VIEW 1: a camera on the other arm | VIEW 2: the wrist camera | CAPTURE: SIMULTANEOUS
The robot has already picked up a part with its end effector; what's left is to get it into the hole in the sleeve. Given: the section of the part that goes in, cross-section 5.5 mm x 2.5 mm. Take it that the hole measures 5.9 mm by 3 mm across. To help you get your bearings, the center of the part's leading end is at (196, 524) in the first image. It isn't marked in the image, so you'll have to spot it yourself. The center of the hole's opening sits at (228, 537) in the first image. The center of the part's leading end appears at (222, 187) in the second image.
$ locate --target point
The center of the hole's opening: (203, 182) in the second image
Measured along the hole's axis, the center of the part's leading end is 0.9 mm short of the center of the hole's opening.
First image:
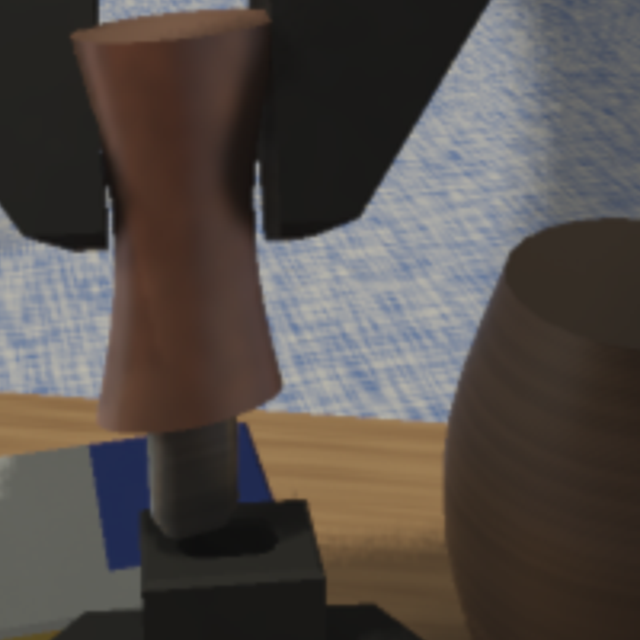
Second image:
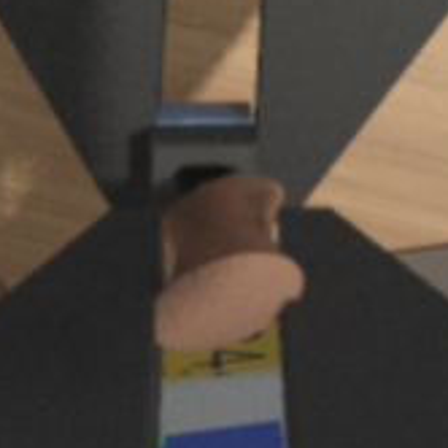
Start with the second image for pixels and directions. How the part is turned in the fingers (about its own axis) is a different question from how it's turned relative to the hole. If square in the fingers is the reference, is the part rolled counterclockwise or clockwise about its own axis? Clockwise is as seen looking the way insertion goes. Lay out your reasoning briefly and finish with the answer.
Across its tip, its midline runs from (202, 194) to (242, 180)
Square in the fingers, that would run from (201, 187) to (243, 187)
So it's rolled about 19° counterclockwise
Final answer: Counterclockwise
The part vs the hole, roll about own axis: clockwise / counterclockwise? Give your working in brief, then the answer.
Across its tip, its midline runs from (202, 194) to (242, 180)
Matched to the hole, that would run from (201, 187) to (243, 187)
So it's rolled about 19° counterclockwise
Final answer: Counterclockwise
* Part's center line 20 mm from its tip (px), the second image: (223, 253)
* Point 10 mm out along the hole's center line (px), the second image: (201, 210)
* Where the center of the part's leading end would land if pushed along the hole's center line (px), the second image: (222, 185)
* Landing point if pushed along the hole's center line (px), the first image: (196, 536)
